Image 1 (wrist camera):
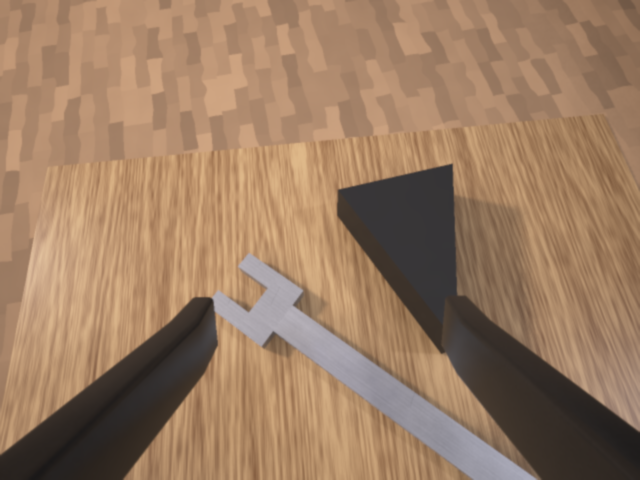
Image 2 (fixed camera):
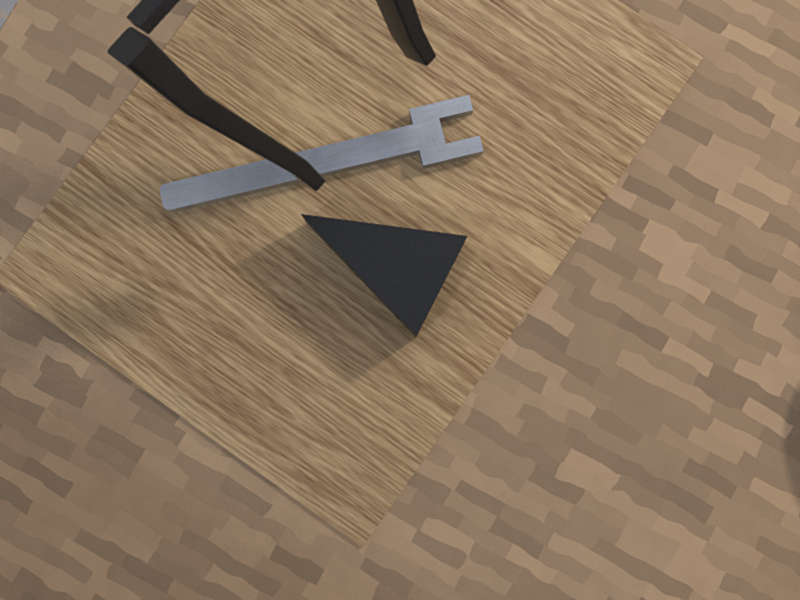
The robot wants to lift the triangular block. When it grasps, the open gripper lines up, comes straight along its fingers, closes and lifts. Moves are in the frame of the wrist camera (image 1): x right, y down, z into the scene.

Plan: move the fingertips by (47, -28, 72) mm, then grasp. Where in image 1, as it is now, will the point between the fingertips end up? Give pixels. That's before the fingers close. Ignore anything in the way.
(412, 243)

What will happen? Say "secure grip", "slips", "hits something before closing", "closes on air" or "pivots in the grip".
secure grip

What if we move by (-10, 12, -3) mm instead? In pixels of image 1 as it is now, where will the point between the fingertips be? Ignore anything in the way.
(301, 356)

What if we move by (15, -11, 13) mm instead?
(365, 287)

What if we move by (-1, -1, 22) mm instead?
(324, 309)
